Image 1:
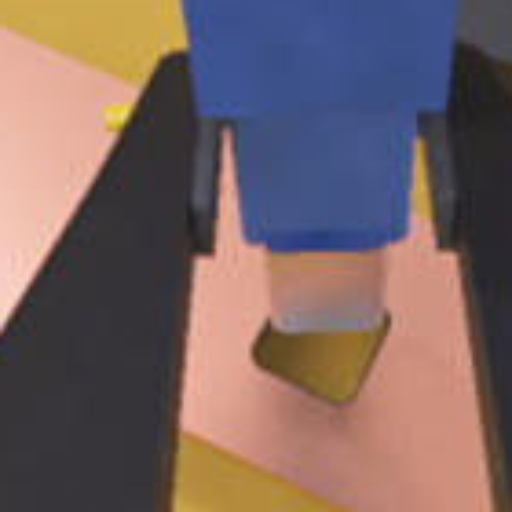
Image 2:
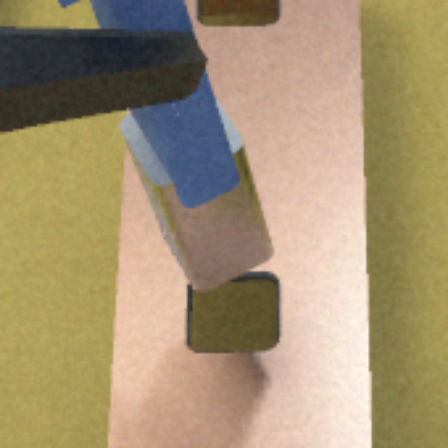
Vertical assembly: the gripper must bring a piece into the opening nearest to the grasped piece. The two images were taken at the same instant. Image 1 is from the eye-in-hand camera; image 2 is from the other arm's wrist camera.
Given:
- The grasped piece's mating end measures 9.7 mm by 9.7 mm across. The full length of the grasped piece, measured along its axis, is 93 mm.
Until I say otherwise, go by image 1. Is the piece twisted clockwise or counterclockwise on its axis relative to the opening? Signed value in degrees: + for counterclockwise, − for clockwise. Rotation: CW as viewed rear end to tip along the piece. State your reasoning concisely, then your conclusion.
Across its tip, its midline runs from [272, 280] to [379, 277]
Matched to the opening, that would run from [278, 257] to [375, 300]
So it's rolled about 27° counterclockwise
=> +27

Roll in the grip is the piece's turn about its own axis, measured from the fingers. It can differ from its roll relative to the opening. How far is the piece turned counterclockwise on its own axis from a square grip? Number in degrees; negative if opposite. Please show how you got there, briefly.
Across its tip, its midline runs from [272, 280] to [379, 277]
Square in the fingers, that would run from [272, 280] to [379, 277]
So it's rolled about 0°
=> 0

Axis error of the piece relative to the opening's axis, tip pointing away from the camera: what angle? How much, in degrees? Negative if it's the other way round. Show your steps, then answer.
Tip at [326, 278]
30 mm back along its center line: [322, 124]
If it were straight, that would be at [347, 104]
The difference has a component of 22.6 px towards the camera
At about 12.82 px/mm, that's 22.6 / 12.82 = 1.8 mm
Its rear end leans asin(1.8 / 30) = 3° that way, so its tip points away from the camera
=> +3

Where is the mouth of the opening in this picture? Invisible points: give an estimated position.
[321, 336]

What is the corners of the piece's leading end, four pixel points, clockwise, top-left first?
[272, 230], [377, 227], [382, 328], [273, 331]

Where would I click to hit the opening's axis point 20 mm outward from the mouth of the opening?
[332, 248]

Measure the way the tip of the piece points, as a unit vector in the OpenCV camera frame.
[0.01, 0.43, 0.90]

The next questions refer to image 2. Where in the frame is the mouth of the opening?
[233, 311]

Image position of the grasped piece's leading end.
[219, 246]

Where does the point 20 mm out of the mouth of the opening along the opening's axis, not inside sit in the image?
[211, 212]

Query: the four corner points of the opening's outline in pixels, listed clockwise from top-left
[190, 275], [277, 273], [276, 348], [188, 350]

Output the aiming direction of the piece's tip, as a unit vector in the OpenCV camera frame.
[0.06, 0.43, 0.90]

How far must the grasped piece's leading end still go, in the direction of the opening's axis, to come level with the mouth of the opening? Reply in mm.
13.5 mm

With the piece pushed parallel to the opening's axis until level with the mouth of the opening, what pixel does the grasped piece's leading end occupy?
[233, 310]

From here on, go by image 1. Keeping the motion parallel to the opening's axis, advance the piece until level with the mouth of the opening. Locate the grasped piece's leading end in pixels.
[319, 335]

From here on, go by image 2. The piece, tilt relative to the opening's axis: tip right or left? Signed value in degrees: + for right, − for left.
+4
